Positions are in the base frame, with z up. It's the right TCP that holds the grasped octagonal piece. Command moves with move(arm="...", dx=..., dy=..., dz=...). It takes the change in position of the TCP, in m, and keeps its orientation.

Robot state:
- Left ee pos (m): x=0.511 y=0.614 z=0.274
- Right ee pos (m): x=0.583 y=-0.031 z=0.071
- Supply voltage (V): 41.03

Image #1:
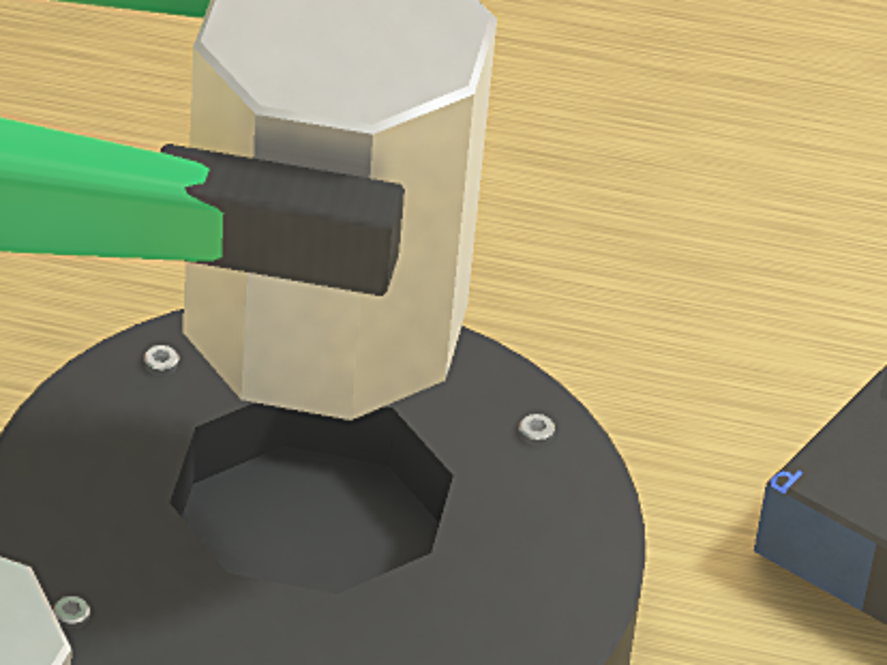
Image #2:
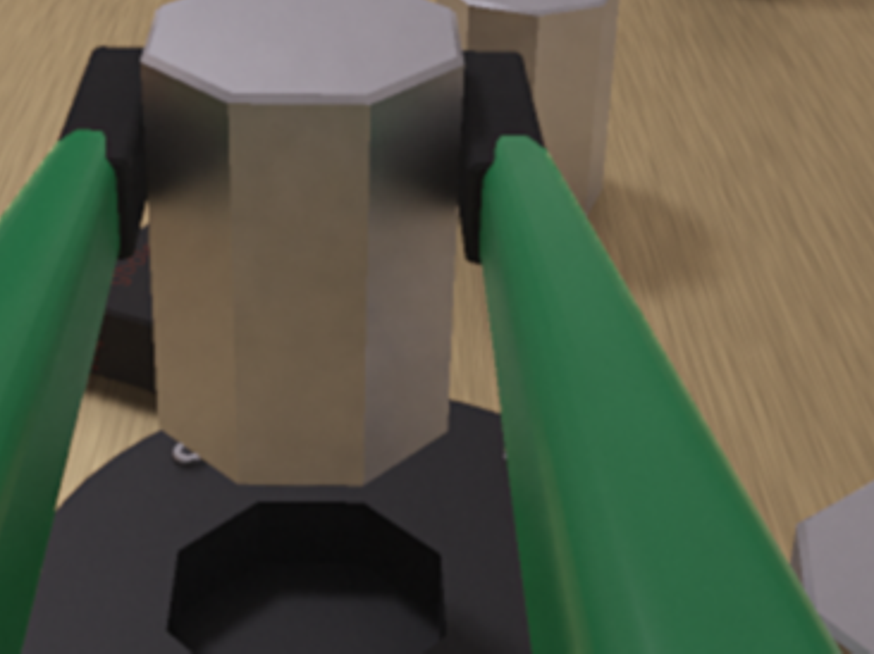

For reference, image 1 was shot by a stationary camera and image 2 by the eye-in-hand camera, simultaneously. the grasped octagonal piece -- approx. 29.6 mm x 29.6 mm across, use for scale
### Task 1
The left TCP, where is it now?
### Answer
x=0.511 y=0.614 z=0.274

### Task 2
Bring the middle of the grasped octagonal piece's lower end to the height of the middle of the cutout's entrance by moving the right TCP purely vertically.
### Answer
move(arm="right", dx=0.000, dy=0.000, dz=-0.026)
